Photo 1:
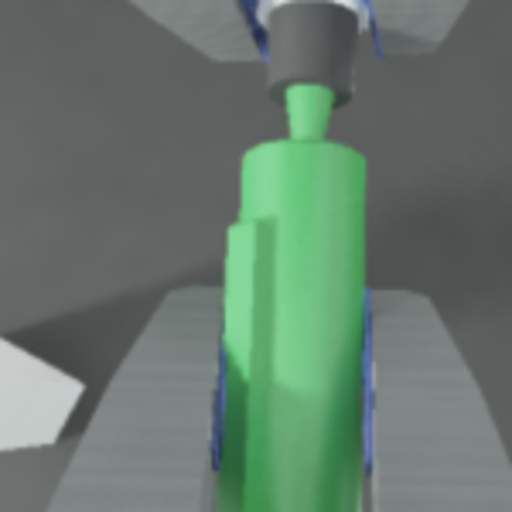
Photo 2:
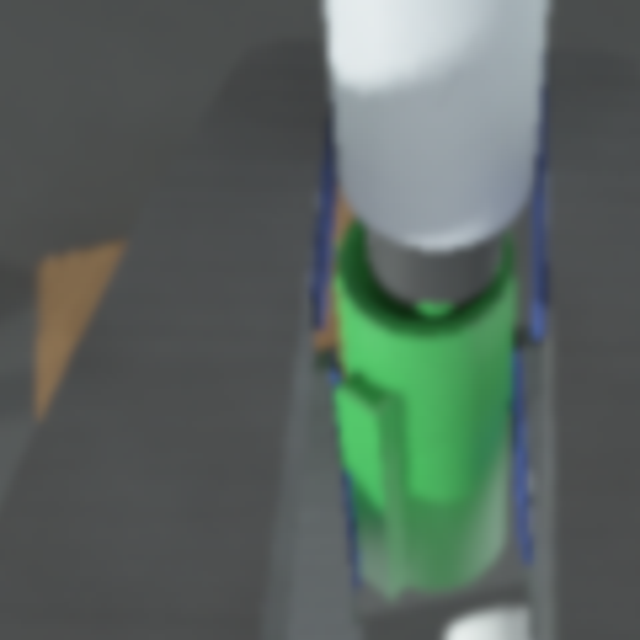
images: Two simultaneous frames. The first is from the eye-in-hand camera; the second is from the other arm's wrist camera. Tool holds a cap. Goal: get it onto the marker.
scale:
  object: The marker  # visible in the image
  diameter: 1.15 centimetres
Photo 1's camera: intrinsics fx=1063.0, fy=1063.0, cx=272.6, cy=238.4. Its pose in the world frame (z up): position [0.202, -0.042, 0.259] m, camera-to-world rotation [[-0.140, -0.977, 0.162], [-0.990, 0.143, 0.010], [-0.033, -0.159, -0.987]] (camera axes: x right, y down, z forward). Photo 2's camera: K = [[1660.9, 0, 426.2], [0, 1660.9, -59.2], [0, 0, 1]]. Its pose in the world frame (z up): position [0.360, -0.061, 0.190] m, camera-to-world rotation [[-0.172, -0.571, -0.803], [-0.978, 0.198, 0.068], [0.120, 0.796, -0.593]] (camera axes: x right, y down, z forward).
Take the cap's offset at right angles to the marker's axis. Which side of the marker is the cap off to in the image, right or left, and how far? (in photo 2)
Left, 0.9 mm
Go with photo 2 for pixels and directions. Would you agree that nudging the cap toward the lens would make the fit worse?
No
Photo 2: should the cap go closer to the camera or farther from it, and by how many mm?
closer to the camera, 4.0 mm
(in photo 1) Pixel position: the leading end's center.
(304, 160)
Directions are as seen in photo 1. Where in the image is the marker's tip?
(307, 145)
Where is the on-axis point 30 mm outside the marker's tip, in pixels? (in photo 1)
(295, 390)
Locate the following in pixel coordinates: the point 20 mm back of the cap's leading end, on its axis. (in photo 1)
(300, 316)
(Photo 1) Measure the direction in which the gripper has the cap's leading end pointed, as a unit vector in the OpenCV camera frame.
[0.03, -0.96, 0.27]
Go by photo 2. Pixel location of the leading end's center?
(424, 258)
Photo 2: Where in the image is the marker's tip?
(435, 296)
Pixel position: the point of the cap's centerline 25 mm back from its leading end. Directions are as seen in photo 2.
(430, 402)
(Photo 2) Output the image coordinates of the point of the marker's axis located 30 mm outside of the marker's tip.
(435, 470)
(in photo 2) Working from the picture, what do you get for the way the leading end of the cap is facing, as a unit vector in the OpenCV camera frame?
[-0.02, -0.69, -0.73]
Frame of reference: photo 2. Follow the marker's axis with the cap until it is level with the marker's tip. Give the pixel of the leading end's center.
(424, 255)
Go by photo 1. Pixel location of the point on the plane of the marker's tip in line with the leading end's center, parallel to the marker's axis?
(304, 157)
